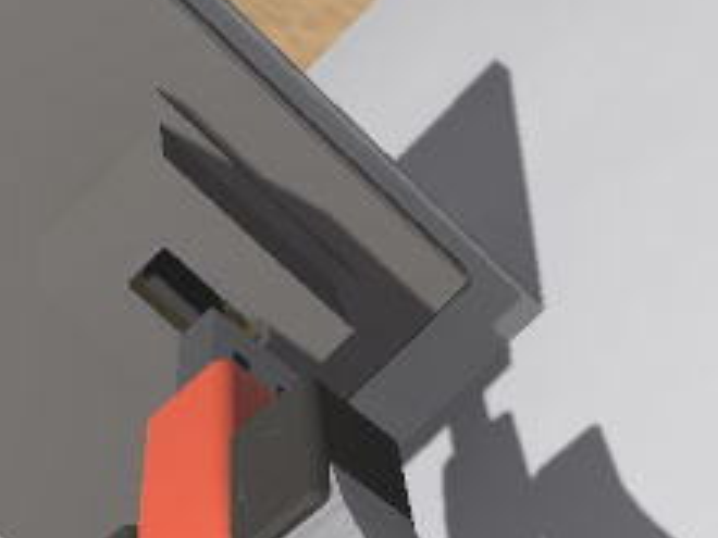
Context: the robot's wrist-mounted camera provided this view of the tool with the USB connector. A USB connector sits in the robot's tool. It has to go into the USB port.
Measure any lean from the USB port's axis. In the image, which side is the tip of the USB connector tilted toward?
Right
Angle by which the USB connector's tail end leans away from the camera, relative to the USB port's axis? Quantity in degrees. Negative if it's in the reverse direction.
8
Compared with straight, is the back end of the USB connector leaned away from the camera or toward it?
Away from the camera
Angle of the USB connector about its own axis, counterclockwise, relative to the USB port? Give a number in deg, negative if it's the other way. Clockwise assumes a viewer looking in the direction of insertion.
2
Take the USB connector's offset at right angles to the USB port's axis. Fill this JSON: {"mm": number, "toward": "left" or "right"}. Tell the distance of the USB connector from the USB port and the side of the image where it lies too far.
{"mm": 4, "toward": "right"}
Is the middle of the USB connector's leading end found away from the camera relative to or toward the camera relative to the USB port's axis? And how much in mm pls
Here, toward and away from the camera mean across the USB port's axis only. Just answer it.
away, 4 mm
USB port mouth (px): (195, 309)
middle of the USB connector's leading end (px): (244, 360)
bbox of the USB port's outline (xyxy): [125, 245, 264, 371]
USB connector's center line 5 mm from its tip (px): (245, 390)
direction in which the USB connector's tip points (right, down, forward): [-0.05, -0.23, 0.97]
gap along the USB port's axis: 3 mm
